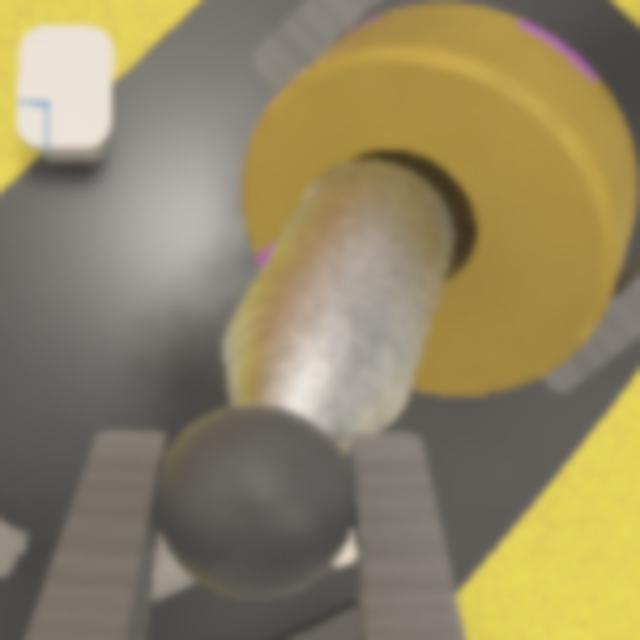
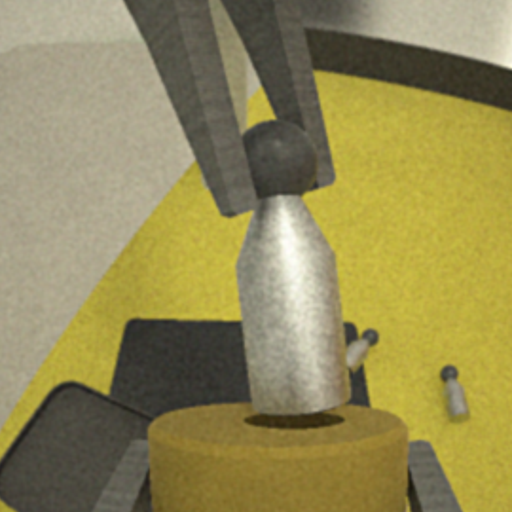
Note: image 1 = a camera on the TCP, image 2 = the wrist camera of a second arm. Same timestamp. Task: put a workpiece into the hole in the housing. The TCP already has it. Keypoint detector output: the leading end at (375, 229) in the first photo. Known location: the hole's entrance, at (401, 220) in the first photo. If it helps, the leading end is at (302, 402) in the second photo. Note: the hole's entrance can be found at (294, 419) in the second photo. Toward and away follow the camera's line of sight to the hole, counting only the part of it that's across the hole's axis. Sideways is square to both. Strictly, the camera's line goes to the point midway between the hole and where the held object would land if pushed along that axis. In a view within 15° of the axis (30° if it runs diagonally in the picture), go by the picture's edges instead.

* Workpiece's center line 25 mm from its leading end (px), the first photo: (329, 336)
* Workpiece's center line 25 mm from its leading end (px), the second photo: (288, 289)
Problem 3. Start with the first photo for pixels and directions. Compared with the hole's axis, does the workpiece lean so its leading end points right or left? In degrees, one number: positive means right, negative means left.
-8
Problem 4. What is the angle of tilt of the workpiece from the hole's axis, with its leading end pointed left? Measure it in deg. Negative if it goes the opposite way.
8
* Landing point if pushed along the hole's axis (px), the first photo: (384, 217)
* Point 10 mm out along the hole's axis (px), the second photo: (293, 373)
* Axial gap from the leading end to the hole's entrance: 3 mm
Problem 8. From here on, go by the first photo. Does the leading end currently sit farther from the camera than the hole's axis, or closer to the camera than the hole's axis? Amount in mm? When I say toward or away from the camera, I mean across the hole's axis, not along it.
1 mm farther
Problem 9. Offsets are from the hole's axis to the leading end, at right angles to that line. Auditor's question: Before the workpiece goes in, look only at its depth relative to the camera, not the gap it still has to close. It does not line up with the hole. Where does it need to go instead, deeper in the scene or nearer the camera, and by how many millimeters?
Nearer the camera, 1 mm
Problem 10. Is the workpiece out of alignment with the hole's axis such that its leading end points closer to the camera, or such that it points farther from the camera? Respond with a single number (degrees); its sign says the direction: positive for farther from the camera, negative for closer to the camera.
4
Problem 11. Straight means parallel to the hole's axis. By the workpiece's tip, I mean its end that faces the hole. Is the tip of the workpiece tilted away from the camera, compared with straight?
Yes
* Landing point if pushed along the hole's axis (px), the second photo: (302, 418)
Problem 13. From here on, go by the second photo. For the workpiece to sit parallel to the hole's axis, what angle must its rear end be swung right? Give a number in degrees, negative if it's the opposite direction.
6
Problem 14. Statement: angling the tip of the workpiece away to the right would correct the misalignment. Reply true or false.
false
